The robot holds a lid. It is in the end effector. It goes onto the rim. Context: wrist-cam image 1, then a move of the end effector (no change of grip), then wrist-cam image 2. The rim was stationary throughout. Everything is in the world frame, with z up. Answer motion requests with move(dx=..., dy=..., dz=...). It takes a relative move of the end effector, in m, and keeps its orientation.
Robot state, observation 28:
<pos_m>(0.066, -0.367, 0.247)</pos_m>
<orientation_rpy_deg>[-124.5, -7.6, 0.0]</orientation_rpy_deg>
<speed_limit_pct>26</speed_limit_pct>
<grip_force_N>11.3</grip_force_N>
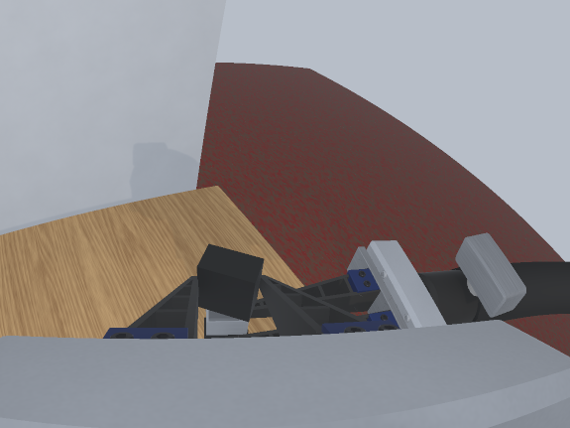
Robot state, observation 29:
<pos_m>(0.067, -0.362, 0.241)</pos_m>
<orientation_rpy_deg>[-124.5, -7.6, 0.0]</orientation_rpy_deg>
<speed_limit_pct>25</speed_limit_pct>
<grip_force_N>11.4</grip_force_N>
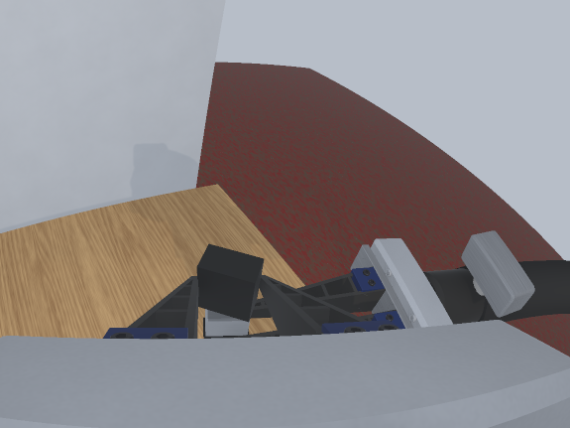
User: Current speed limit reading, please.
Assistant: 25%
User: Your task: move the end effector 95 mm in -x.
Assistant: move(dx=-0.095, dy=0.000, dz=0.000)
